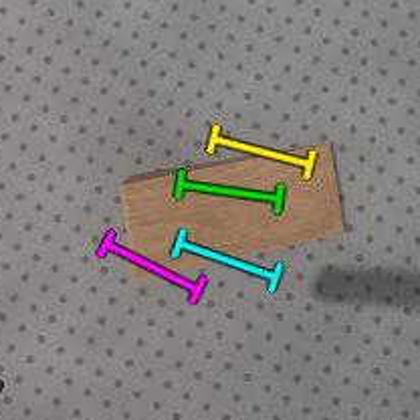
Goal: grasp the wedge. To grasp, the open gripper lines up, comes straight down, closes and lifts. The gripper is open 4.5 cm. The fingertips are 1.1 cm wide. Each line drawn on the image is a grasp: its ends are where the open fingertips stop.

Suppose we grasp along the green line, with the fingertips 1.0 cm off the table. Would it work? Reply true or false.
false
